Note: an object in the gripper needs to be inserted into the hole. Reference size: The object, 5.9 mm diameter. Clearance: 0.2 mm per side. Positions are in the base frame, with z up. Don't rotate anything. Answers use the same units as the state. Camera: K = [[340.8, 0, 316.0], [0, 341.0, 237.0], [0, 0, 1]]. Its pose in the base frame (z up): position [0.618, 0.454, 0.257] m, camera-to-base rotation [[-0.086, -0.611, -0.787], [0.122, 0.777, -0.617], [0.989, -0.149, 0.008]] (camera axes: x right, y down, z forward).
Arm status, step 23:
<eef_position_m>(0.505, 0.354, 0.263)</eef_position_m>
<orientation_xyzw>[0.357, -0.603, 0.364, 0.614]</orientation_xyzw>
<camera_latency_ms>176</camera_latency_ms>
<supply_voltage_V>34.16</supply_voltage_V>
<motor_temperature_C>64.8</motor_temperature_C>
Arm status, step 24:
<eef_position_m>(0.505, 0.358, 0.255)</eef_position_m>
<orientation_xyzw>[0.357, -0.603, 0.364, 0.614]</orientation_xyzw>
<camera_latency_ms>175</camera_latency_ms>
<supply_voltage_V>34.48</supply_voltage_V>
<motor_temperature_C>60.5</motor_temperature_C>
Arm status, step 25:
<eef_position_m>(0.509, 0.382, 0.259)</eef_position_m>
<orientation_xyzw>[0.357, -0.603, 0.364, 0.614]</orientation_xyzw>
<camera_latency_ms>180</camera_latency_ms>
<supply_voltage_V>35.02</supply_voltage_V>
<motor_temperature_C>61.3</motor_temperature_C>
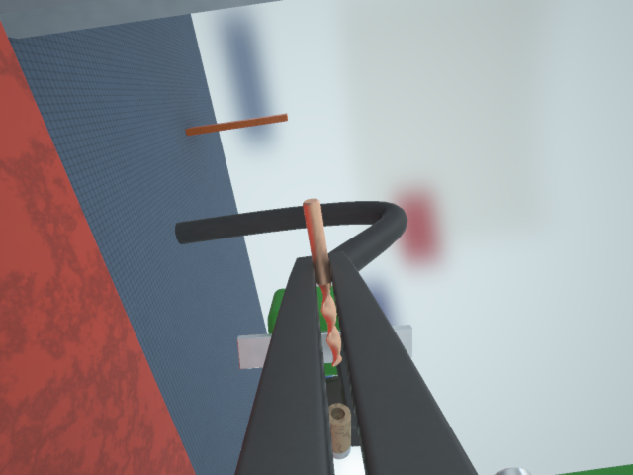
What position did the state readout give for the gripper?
(0.509, 0.382, 0.259)
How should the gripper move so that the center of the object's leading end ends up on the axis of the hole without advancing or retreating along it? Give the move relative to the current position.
(0.000, 0.000, 0.000)
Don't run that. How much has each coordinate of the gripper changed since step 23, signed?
(0.004, 0.028, -0.004)
